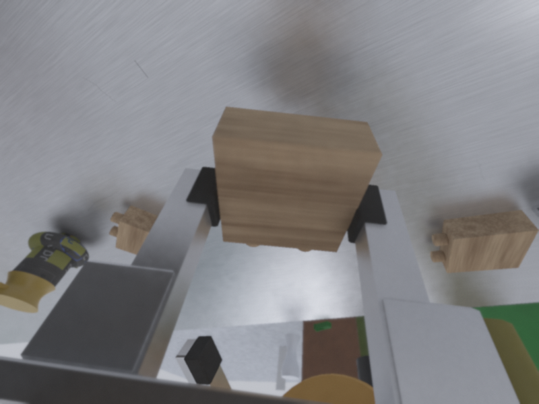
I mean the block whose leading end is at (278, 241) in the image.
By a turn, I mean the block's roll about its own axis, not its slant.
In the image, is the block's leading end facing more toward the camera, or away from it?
Away

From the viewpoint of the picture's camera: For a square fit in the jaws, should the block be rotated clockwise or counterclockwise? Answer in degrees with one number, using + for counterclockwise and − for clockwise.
-3
